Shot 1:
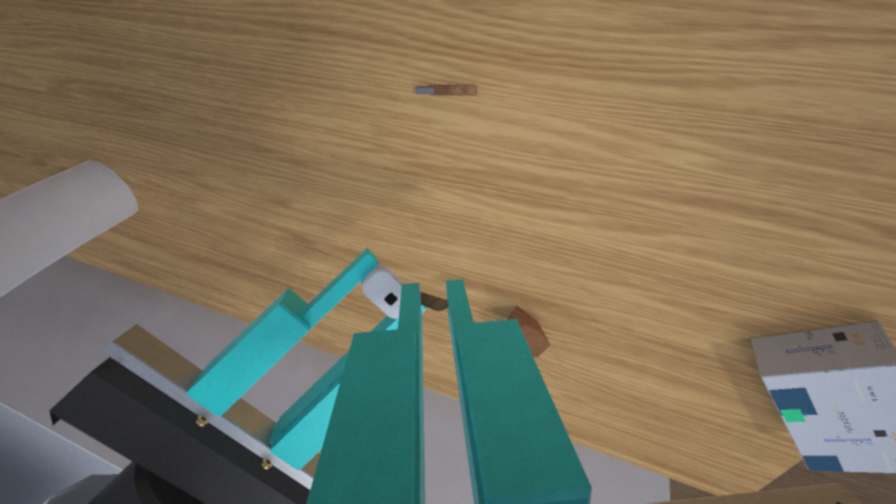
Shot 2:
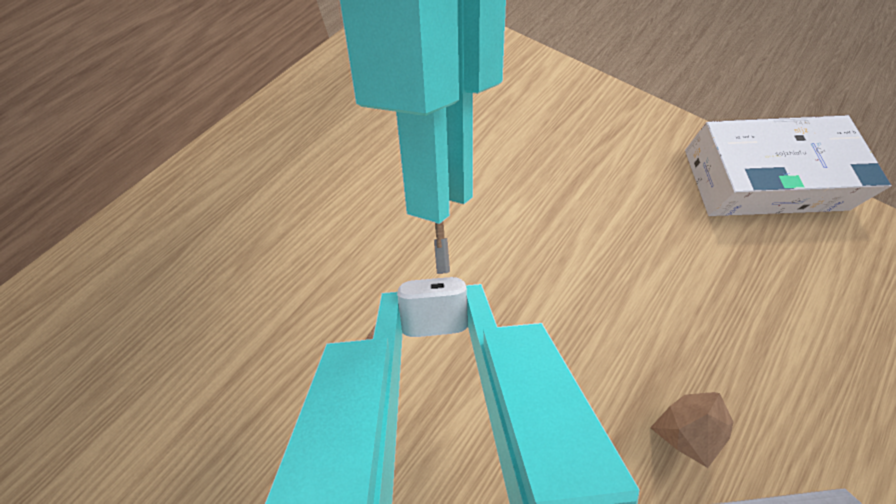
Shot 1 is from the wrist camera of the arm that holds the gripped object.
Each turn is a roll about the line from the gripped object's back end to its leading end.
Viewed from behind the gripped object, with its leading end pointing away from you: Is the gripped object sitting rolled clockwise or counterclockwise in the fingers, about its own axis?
counterclockwise
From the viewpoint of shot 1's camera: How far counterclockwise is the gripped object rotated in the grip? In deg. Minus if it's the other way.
20.5
